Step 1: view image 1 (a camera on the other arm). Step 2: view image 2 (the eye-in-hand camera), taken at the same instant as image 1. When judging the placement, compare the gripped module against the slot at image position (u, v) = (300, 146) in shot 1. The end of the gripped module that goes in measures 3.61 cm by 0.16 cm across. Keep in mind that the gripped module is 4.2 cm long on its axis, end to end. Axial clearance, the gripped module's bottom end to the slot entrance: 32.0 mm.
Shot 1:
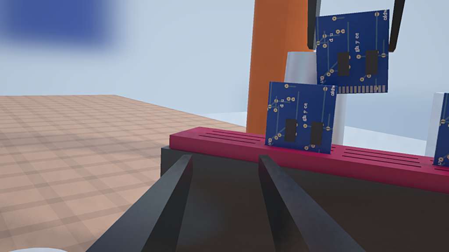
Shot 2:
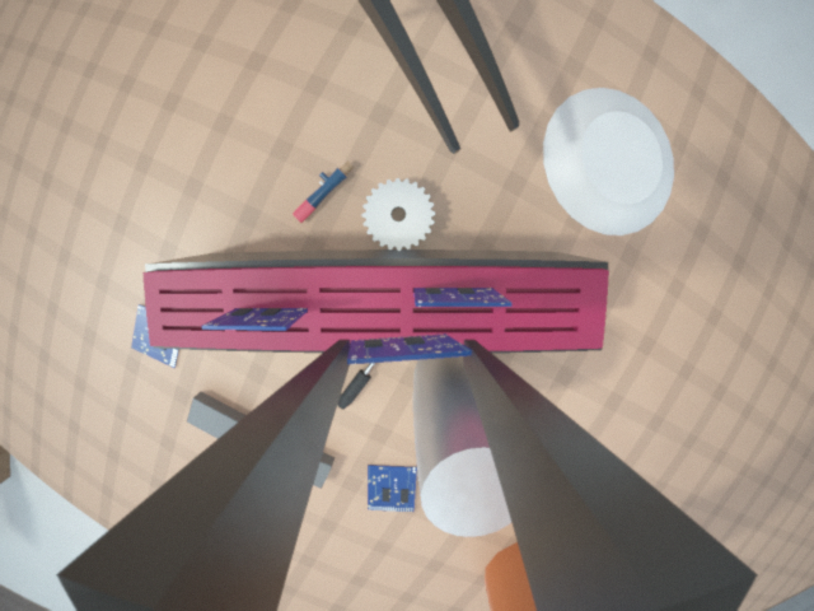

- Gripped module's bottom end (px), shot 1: x=351, y=93
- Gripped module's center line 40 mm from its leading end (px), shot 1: x=351, y=17
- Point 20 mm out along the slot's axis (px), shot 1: x=303, y=111
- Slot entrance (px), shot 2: x=453, y=310
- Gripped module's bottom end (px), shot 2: x=399, y=338
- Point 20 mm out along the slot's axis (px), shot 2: x=458, y=319
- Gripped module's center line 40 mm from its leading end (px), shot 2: x=410, y=356
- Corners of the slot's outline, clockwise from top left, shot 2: x=412, y=307, x=493, y=307, x=493, y=313, x=412, y=313
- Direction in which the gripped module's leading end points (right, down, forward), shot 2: [-0.10, -0.05, 0.99]
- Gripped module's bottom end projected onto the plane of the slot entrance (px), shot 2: x=400, y=320
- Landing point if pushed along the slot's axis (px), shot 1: x=345, y=150
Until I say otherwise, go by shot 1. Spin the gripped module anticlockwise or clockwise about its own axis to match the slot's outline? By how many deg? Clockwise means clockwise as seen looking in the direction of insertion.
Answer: Clockwise, 2.8°
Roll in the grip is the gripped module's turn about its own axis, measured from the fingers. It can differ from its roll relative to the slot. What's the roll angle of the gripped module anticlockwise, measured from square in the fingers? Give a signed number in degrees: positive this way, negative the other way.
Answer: +3.2
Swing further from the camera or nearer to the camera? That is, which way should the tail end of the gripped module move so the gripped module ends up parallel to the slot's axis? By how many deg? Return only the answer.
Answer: Further, 6.5°
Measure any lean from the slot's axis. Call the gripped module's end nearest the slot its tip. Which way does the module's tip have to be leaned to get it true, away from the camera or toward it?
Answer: Toward
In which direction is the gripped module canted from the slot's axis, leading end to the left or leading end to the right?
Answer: Right
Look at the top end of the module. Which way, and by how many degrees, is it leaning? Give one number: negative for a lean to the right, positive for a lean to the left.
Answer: +6.6°
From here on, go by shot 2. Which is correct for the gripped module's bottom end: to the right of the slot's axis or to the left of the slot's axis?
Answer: Left
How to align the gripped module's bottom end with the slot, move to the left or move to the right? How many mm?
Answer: Right, 24 mm
